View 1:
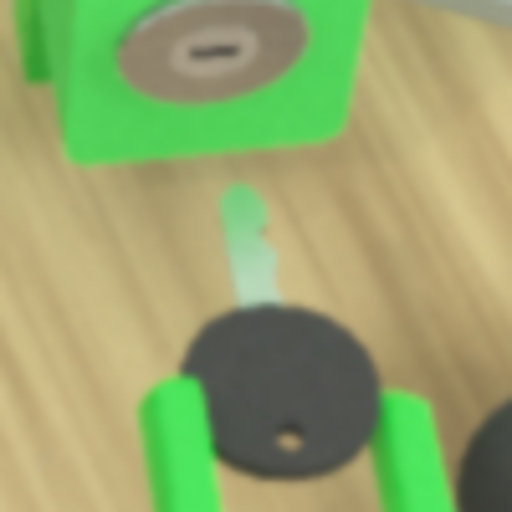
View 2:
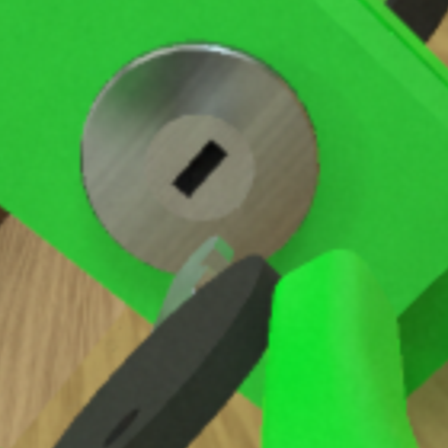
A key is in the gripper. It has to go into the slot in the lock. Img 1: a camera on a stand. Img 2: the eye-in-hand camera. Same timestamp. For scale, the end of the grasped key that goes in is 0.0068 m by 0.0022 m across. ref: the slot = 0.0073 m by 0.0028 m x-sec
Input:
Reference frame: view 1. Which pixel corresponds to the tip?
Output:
(237, 188)
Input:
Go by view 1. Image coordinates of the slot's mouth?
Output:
(214, 52)
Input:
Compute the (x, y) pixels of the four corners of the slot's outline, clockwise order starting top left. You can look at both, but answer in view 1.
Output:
(189, 49), (240, 44), (238, 55), (188, 60)
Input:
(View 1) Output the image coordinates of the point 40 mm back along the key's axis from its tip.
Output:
(286, 422)
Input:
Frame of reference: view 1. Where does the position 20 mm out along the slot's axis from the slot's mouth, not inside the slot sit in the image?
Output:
(237, 169)
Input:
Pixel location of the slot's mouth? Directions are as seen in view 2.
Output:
(199, 168)
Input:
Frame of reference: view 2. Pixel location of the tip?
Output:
(208, 253)
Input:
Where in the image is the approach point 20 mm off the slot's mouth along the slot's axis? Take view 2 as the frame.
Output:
(190, 231)
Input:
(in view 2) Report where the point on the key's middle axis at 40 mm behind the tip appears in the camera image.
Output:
(144, 423)
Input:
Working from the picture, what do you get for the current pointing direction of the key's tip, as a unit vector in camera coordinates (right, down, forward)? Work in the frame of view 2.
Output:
[0.06, -0.48, 0.87]
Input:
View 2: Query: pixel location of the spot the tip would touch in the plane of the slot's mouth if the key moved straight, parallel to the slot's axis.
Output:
(216, 183)
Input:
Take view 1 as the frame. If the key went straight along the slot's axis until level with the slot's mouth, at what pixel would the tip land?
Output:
(212, 62)
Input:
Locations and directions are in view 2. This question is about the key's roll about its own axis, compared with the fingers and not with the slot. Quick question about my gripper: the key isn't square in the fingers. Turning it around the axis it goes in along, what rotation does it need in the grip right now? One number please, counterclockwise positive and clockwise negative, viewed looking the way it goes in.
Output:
-14°
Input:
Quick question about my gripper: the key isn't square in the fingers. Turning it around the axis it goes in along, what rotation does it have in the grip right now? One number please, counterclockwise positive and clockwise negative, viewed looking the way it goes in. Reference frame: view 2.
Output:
14°
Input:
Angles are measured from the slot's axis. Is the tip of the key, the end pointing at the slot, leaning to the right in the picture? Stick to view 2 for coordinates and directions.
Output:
Yes
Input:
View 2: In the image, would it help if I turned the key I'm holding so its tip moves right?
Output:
No
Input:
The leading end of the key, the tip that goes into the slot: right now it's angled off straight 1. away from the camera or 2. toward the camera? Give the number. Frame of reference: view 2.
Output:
1
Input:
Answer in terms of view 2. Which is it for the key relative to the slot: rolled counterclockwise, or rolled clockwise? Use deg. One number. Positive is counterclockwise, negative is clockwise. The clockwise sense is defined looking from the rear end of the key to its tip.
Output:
-3
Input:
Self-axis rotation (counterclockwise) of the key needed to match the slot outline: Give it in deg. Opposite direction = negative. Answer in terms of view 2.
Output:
3
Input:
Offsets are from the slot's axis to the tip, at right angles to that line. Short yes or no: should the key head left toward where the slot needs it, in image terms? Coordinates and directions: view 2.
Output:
Yes
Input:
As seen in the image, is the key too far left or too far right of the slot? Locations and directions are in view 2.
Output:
Too far right
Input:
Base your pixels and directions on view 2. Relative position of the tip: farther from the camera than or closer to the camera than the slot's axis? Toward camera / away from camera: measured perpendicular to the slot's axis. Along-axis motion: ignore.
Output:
Farther
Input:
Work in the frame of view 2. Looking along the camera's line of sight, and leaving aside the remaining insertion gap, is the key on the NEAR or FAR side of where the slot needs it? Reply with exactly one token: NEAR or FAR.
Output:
FAR
